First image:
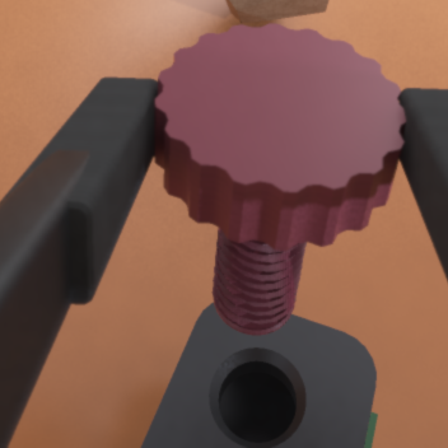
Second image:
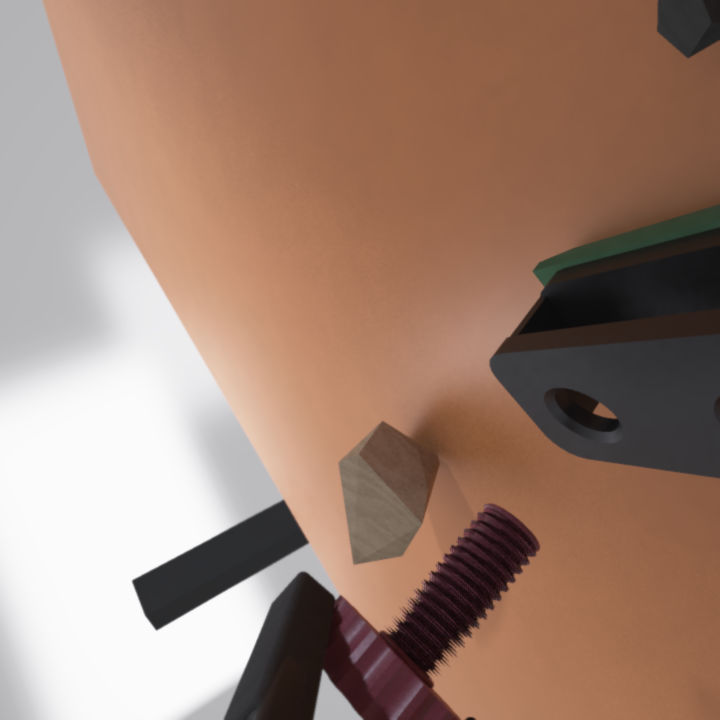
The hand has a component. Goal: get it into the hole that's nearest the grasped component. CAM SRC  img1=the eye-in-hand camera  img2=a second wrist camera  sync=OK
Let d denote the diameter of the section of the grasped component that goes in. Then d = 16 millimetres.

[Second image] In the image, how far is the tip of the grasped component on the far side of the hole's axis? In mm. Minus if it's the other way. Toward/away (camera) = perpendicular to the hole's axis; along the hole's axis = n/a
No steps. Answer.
1.6
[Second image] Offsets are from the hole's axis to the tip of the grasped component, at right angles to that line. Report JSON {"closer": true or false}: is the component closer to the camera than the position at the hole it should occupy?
{"closer": false}
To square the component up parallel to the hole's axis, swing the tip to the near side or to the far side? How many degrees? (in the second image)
0°
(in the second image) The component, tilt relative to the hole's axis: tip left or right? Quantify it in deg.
right, 5°
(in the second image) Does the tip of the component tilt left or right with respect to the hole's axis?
right
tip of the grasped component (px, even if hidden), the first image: [253, 298]
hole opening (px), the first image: [257, 395]
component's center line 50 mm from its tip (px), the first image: [280, 97]
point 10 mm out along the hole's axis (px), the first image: [257, 371]
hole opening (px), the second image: [582, 415]
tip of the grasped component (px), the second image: [513, 525]
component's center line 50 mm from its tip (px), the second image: [368, 704]
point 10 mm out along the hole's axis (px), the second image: [562, 445]
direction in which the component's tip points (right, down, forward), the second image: [0.69, -0.67, 0.29]
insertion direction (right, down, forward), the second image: [0.62, -0.71, 0.33]
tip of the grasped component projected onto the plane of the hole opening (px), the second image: [581, 419]
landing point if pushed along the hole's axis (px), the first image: [253, 388]
